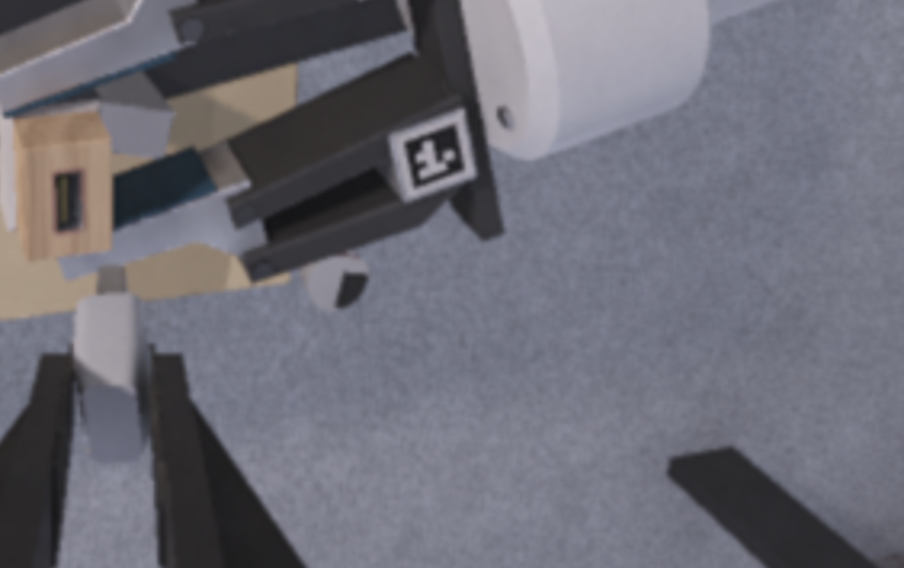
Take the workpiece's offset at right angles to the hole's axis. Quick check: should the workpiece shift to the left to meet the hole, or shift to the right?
It should shift to the left.
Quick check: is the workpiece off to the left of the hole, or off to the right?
It's off to the right.
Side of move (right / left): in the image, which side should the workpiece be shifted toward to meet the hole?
Left
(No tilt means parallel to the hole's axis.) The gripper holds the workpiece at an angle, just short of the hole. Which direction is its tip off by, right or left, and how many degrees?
Right, 14 degrees
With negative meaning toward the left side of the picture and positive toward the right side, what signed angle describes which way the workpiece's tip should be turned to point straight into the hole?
-14°
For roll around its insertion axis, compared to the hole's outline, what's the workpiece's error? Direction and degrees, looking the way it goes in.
Counterclockwise 6°
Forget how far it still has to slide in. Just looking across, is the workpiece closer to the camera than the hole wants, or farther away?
farther away
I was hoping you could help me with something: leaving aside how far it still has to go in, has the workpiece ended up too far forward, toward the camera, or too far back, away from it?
back
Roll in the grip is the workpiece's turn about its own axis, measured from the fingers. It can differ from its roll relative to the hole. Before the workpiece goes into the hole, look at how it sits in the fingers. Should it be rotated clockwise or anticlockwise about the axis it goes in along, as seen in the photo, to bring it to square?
It should be rotated clockwise.
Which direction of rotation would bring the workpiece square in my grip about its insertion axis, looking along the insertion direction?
Clockwise
